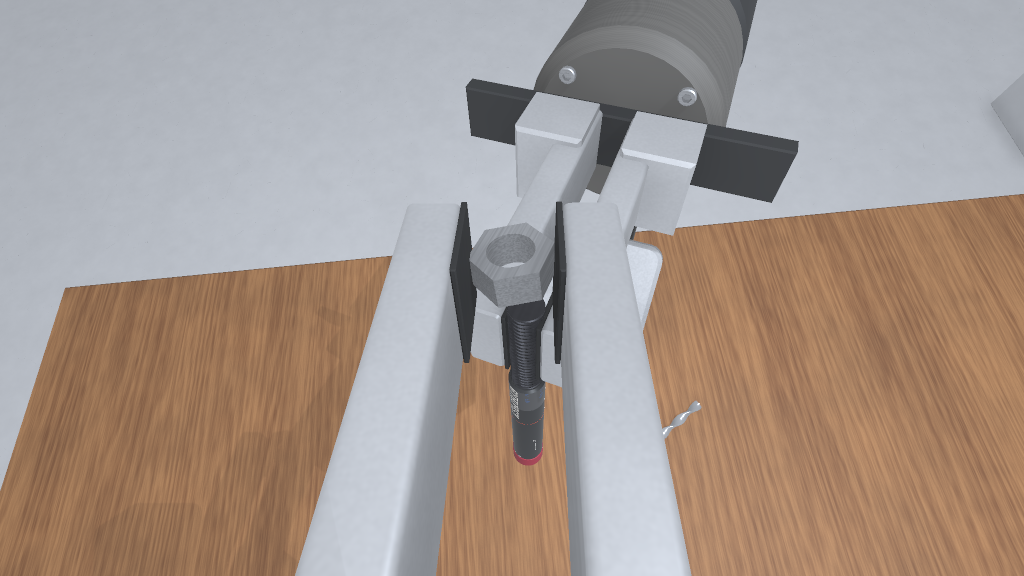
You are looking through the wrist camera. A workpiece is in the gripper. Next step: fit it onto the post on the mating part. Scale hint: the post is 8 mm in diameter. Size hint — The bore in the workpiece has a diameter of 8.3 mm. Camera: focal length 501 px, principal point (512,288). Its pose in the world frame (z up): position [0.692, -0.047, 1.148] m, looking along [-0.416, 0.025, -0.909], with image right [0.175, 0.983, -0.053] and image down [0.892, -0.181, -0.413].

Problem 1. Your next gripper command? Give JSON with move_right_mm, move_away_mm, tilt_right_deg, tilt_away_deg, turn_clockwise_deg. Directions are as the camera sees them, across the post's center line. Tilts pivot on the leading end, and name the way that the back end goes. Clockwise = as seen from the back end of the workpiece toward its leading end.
{"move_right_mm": 1.9, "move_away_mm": 2.3, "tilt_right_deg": 5, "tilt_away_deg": -6, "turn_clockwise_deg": 0}

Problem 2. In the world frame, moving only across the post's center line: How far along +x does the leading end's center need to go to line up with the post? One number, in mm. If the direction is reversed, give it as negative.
-2

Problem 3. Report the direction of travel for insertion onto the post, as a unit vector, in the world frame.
[0.22, -0.06, -0.97]

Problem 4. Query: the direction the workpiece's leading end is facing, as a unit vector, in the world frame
[0.34, 0.01, -0.94]

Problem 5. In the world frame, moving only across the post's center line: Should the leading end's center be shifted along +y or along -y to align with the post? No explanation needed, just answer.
+y

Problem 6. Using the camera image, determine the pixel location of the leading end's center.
(515,278)

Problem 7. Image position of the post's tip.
(526,305)

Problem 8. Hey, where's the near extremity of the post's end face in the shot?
(526,322)

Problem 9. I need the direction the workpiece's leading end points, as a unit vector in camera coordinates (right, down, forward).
[0.12, 0.69, 0.72]

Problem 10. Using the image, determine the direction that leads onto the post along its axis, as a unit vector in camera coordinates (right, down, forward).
[0.03, 0.61, 0.79]

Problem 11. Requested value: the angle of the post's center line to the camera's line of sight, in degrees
35

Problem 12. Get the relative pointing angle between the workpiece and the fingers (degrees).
88

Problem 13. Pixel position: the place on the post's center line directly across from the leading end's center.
(525,268)

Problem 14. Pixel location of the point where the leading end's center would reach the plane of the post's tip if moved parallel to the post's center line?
(516,315)

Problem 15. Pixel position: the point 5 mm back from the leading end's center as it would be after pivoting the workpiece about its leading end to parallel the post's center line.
(514,260)
